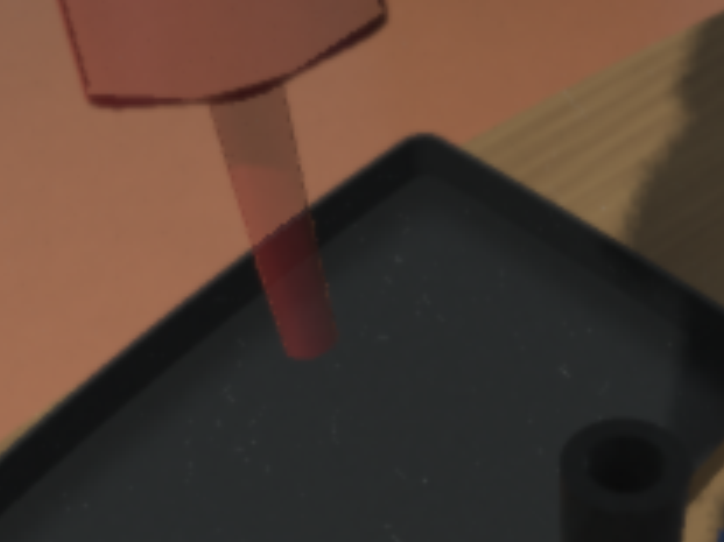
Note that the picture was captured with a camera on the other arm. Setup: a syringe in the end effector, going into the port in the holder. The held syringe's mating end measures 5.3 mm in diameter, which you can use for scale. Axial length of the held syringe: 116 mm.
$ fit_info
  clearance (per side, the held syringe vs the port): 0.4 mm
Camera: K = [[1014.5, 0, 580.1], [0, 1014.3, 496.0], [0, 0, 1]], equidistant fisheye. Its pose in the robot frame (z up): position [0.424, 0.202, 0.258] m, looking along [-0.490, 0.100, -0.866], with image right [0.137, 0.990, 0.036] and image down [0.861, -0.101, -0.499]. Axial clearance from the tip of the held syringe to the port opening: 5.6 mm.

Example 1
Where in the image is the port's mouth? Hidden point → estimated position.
(625, 463)
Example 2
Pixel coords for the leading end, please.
(311, 343)
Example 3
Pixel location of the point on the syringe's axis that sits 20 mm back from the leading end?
(247, 99)
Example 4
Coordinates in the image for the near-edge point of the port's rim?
(632, 493)
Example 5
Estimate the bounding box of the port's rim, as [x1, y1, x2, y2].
[584, 435, 666, 493]
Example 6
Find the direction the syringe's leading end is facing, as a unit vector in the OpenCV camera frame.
[0.09, 0.74, 0.66]
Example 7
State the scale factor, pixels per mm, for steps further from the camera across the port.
9.9
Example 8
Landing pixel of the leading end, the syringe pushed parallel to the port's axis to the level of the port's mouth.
(323, 397)
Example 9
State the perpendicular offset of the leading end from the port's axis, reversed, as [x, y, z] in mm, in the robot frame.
[10.4, 22.6, 2.4]
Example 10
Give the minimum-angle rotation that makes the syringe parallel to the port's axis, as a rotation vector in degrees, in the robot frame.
[-4, 6, -1]
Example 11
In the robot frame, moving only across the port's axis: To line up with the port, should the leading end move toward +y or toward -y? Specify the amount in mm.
+y, 22.6 mm
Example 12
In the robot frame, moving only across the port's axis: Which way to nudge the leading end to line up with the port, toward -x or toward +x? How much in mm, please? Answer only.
+x, 10.4 mm
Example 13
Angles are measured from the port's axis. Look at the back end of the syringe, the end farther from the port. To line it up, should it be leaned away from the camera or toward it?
Toward it
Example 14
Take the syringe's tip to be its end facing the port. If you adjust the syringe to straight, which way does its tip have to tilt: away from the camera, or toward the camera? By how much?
Away from the camera, 6 degrees
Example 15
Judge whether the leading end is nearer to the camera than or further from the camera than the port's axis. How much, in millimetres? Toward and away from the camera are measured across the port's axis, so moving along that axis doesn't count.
Further, 10.9 mm
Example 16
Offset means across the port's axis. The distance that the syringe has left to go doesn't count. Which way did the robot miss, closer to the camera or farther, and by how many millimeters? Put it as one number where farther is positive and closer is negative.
+10.9 mm
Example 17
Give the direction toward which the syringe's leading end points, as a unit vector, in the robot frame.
[0.33, 0.08, -0.94]
